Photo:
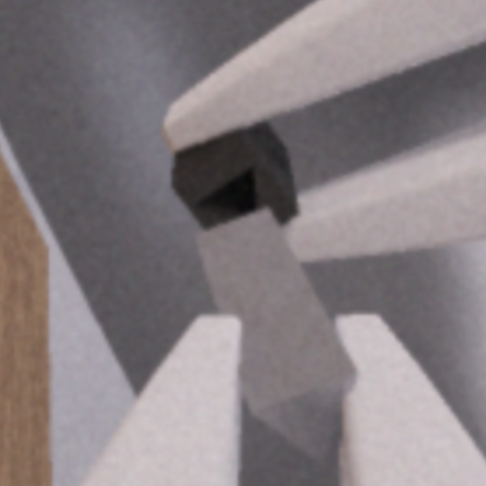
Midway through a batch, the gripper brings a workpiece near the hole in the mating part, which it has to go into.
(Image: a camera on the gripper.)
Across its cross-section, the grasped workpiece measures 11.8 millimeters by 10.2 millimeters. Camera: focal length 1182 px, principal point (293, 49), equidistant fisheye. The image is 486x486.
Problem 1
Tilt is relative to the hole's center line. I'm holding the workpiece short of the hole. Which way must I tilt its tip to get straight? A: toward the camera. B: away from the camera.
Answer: A
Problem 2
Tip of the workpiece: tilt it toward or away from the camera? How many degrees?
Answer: Toward, 4°
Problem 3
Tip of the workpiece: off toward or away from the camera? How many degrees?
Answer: Away, 4°
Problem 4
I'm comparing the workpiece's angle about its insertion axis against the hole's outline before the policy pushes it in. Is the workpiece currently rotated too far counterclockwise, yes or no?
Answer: No.
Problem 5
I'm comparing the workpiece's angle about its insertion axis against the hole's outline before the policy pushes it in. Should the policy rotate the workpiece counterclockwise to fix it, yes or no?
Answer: Yes.
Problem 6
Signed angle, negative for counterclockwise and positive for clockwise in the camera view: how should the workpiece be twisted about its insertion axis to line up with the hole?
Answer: -17°
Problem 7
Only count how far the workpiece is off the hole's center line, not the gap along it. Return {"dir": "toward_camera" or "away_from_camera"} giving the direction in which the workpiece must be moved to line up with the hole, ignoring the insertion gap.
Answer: {"dir": "away_from_camera"}
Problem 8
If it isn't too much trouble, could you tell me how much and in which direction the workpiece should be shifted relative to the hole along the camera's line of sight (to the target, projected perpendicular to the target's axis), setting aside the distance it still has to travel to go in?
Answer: 2 mm away from the camera
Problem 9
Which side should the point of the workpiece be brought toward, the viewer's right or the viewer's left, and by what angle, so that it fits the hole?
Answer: The viewer's right, 7°
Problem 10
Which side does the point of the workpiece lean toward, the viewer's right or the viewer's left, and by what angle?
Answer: The viewer's left, 7°
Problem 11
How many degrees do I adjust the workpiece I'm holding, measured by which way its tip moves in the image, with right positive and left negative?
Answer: 7°
